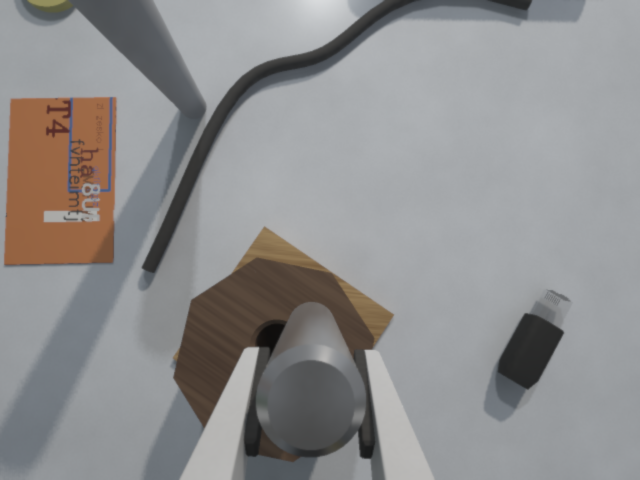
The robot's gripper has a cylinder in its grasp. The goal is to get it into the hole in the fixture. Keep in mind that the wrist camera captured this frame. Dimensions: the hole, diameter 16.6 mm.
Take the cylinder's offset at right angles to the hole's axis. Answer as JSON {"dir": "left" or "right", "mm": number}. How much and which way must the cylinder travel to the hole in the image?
{"dir": "left", "mm": 13}
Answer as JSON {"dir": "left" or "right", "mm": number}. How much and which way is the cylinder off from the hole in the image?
{"dir": "right", "mm": 13}
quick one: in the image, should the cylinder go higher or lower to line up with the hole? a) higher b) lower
b
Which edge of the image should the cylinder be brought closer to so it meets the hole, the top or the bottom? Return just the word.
bottom
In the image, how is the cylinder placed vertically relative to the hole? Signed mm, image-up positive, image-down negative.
+9 mm
